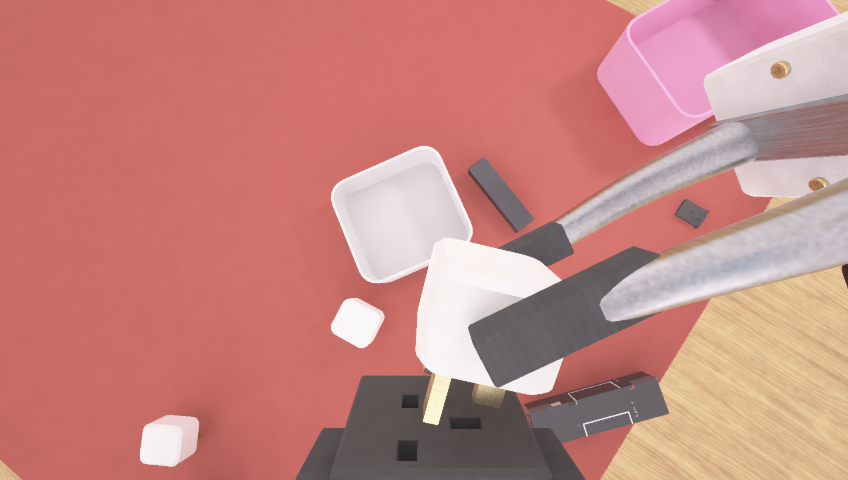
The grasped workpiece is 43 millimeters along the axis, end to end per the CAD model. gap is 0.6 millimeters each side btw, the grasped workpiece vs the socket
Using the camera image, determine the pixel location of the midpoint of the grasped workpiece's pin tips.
x=460, y=397
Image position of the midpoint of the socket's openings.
x=440, y=422
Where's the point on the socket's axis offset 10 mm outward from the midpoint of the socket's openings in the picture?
x=440, y=391
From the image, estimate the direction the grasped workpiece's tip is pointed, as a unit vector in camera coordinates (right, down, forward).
[-0.23, 0.95, 0.21]
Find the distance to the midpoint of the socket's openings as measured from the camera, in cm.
12.1 cm
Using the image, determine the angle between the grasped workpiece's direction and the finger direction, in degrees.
50
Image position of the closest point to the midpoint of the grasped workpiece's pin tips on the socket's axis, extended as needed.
x=440, y=396
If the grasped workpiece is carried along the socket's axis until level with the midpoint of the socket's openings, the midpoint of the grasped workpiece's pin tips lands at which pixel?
x=460, y=423
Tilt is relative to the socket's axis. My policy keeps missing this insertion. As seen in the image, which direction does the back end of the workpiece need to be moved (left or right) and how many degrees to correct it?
Left, 14 degrees
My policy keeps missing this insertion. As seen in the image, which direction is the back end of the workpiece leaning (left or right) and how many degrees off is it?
Right, 14 degrees
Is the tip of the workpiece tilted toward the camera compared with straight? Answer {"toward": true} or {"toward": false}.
{"toward": false}
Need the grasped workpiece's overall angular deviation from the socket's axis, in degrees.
14
